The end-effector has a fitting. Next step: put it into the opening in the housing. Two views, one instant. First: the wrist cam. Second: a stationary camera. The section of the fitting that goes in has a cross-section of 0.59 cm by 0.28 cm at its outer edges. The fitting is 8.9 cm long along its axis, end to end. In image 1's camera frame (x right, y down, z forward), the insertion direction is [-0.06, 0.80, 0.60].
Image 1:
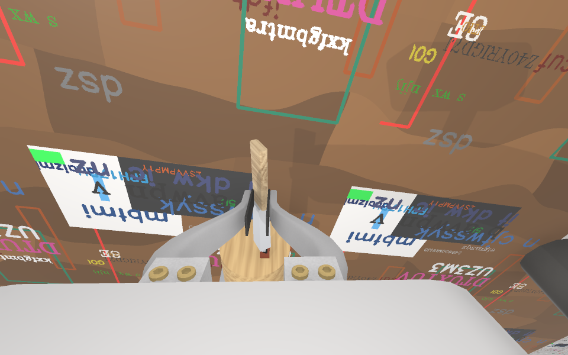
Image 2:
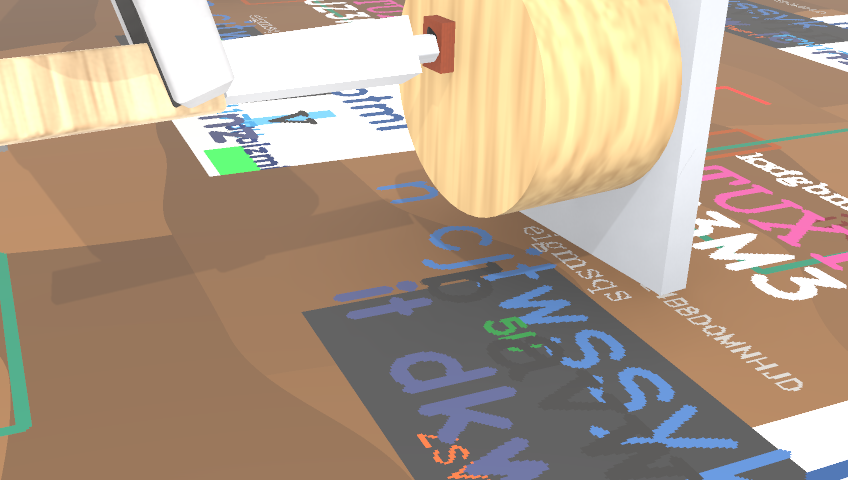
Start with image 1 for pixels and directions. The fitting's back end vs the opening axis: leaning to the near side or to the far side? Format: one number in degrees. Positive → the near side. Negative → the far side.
0.0
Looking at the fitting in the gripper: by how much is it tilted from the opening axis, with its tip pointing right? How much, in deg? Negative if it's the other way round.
1.5
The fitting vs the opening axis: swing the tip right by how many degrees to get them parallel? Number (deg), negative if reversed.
-1.5
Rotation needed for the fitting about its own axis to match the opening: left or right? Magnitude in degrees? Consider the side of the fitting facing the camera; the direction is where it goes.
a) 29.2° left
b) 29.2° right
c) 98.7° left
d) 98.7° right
a
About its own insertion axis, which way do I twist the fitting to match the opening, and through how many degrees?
Clockwise, through 29.2 degrees.
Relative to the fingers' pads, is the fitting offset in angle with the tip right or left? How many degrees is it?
0.5° left
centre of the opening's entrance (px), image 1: (264, 249)
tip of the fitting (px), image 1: (262, 249)
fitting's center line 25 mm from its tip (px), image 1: (261, 227)
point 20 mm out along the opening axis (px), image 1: (265, 232)
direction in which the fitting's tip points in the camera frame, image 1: [-0.03, 0.80, 0.61]
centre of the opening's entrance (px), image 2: (431, 45)
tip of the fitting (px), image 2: (434, 46)
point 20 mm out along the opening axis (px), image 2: (344, 55)
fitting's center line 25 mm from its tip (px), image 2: (323, 60)
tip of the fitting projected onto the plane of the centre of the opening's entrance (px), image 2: (436, 45)
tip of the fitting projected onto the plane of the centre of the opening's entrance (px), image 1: (262, 249)
